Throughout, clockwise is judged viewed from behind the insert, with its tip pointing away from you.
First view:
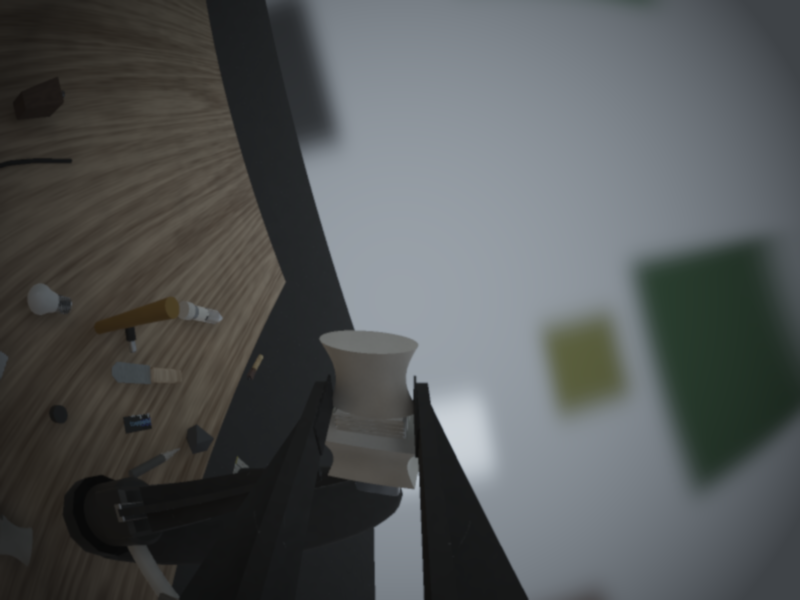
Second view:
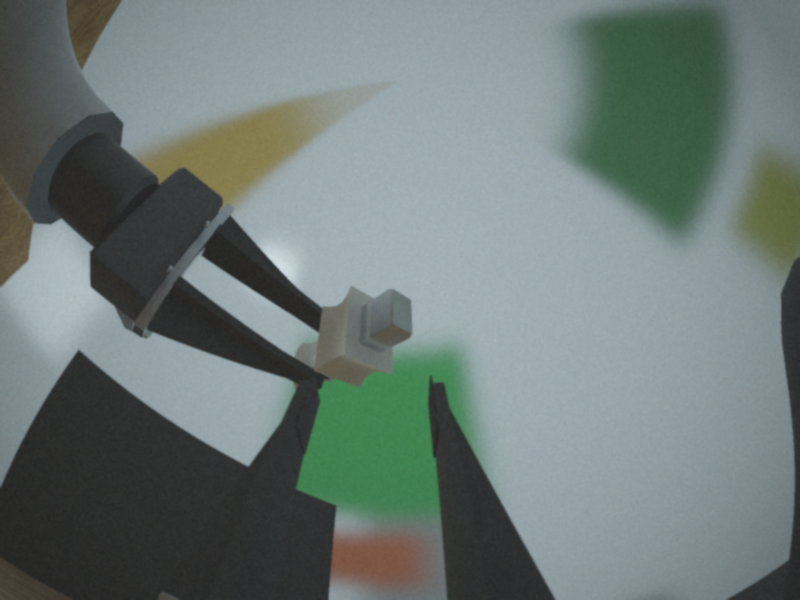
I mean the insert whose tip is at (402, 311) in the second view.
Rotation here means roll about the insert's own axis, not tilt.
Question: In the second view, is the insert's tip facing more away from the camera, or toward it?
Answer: Toward
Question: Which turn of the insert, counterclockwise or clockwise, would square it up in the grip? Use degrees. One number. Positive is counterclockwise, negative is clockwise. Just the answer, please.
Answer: 10
